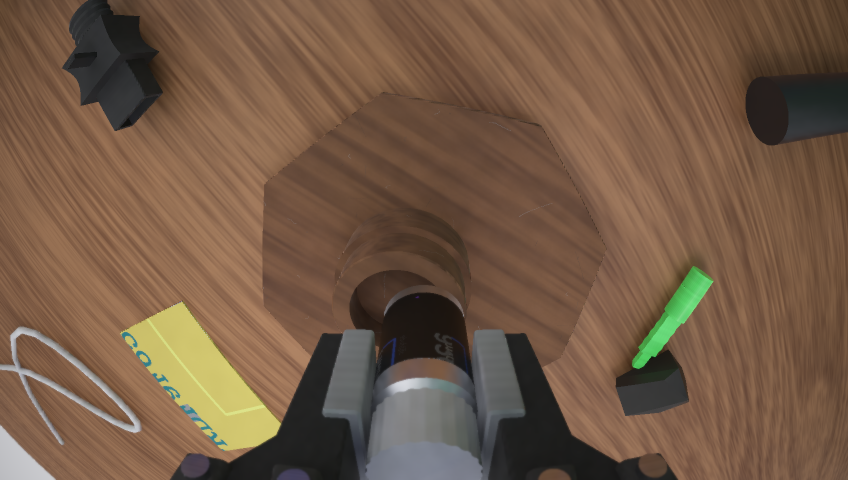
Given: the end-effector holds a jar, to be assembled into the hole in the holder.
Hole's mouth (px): [398, 313]
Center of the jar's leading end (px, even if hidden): [424, 315]
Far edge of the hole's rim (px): [394, 351]
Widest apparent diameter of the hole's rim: 99 px
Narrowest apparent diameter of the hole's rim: 81 px
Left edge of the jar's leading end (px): [392, 312]
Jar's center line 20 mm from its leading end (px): [424, 365]
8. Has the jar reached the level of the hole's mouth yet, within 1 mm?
Yes
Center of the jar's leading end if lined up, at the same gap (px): [397, 314]
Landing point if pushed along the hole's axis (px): [424, 314]
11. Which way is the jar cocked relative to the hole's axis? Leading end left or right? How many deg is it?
Left, 2.3°
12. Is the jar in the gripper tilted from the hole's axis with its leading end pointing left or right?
Left
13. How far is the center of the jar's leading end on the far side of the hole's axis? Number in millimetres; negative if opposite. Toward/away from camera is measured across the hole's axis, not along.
-1
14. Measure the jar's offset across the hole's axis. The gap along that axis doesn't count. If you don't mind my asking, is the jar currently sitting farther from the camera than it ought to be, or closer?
closer
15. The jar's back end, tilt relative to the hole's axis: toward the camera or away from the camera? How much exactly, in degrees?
Toward, 1.1°
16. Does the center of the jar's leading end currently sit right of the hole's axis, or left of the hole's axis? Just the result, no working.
Right
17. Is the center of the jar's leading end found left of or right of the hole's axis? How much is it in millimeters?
Right, 7 mm
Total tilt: 2.6°
